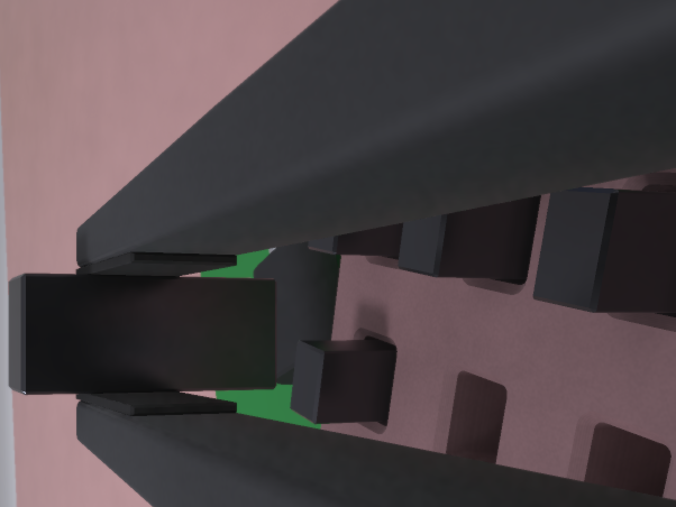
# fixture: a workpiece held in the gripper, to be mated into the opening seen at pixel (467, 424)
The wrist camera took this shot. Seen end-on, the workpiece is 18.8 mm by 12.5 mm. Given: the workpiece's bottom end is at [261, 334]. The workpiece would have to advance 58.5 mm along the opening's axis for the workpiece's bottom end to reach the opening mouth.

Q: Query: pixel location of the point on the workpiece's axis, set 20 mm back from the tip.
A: [154, 334]

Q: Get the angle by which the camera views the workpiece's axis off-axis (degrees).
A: 62.5

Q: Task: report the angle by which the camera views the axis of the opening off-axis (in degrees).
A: 49.1

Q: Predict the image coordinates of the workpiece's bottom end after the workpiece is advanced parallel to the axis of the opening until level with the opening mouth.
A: [528, 332]

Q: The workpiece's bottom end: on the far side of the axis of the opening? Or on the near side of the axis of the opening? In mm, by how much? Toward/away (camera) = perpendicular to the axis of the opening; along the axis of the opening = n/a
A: 18.3 mm to the near side

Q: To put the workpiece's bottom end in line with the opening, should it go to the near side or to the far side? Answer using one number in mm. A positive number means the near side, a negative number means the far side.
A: -18.3

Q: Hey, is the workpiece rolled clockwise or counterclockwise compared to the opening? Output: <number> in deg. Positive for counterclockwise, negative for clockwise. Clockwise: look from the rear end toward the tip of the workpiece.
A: 12.5

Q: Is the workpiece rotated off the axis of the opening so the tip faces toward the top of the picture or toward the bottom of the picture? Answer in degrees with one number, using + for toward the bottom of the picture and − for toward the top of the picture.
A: 0.3
